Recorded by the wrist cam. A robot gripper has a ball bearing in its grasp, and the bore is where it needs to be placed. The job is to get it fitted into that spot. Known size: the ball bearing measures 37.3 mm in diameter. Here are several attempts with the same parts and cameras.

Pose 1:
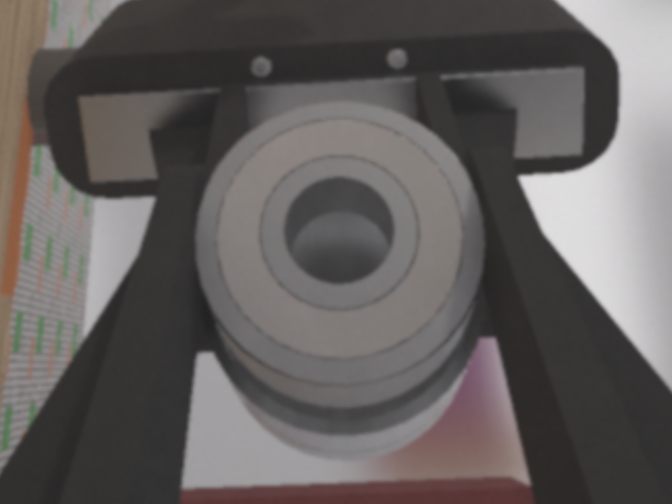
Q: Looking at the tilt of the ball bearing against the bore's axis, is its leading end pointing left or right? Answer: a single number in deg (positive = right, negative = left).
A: 0
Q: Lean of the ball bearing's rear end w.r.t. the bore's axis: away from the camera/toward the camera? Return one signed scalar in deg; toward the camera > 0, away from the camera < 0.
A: 0
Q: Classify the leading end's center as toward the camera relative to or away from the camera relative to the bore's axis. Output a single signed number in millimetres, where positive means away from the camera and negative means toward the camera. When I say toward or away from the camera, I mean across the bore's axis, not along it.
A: 0
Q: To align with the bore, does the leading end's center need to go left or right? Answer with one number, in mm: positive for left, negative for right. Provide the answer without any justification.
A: 0
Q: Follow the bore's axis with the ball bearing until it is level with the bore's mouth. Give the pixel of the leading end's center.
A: (341, 275)

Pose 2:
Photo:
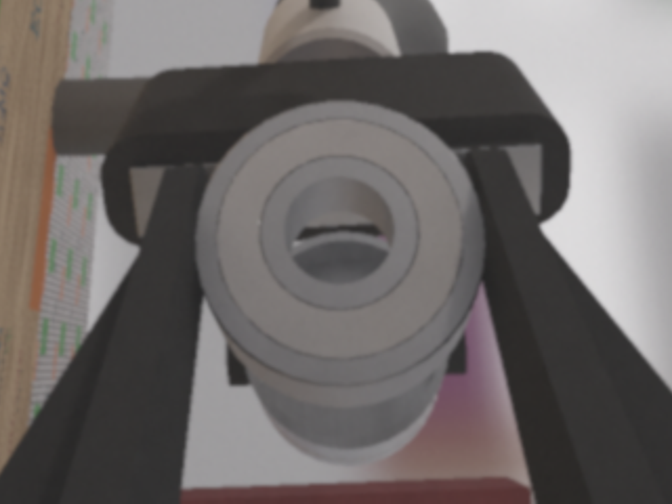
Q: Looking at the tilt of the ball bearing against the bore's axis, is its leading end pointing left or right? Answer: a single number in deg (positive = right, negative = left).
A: 0
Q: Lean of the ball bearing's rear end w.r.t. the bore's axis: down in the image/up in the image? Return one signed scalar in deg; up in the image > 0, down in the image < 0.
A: 0
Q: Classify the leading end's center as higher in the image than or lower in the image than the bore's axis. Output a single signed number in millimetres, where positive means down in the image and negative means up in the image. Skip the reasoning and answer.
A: +6
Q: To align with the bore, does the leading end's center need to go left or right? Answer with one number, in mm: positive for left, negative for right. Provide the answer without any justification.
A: 0
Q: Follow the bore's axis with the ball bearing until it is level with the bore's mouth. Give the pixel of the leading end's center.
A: (346, 363)

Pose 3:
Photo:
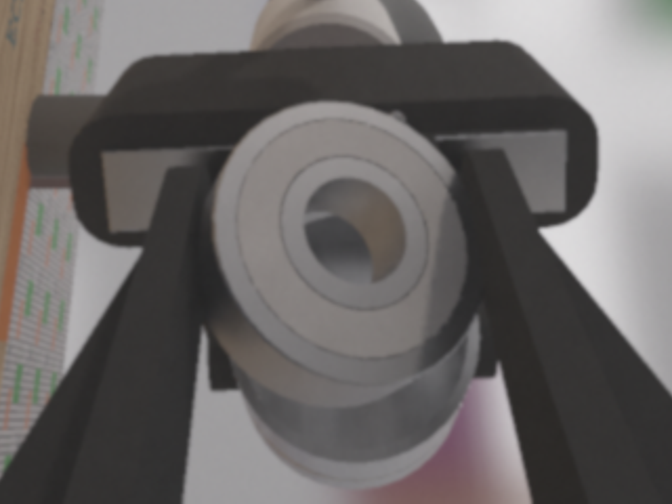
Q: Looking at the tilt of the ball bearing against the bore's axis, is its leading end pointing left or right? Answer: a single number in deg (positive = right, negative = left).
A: -20
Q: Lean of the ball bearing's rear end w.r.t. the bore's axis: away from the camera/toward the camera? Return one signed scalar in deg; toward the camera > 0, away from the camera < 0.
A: +2
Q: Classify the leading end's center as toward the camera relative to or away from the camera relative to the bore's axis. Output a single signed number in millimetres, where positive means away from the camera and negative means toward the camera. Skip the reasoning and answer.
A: -1
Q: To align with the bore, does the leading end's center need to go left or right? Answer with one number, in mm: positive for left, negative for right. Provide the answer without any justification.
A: -4
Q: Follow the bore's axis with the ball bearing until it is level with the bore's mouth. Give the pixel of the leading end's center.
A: (328, 327)
